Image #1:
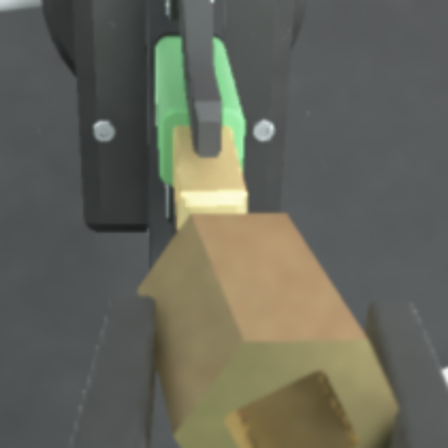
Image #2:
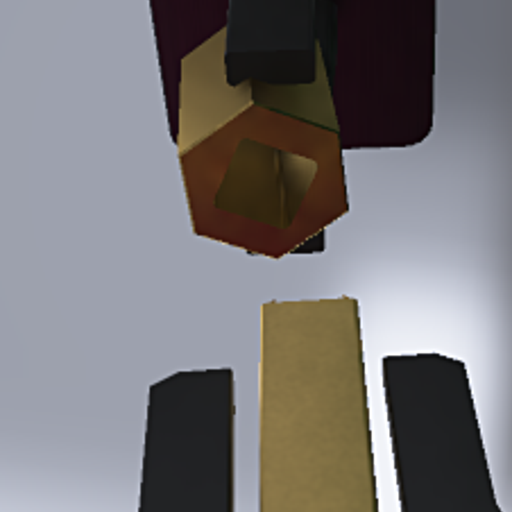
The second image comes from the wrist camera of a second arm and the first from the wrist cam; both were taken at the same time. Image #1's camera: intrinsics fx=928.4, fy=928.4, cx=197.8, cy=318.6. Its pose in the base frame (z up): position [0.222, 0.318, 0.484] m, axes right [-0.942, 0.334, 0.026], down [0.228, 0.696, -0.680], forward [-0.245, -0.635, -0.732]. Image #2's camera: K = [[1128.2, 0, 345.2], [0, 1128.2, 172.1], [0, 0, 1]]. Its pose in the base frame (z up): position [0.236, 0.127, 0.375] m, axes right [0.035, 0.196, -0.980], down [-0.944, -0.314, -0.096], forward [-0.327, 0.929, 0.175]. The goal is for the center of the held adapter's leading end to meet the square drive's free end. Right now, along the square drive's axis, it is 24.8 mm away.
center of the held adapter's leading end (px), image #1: [230, 287]
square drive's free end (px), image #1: [213, 226]
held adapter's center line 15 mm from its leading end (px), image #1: [259, 354]
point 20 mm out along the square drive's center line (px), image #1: [224, 299]
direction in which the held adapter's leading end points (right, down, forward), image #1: [-0.17, -0.48, 0.86]
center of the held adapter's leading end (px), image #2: [265, 184]
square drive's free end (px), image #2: [310, 326]
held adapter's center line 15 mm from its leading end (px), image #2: [260, 128]
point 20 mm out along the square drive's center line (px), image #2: [305, 205]
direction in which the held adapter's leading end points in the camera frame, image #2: [0.11, 0.48, -0.87]
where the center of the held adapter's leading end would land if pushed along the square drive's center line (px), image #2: [265, 330]
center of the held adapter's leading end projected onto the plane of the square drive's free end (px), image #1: [215, 197]
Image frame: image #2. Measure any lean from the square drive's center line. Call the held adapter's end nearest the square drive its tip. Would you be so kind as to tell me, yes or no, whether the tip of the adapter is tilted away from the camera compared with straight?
No
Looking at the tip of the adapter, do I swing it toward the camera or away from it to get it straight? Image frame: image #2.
Away
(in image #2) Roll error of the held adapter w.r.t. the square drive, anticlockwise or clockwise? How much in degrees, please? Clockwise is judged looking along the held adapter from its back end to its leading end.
26 degrees anticlockwise
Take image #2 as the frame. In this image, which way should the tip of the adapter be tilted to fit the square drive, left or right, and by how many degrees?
Left, 3 degrees
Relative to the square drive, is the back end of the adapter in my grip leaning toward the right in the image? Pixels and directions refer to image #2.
No
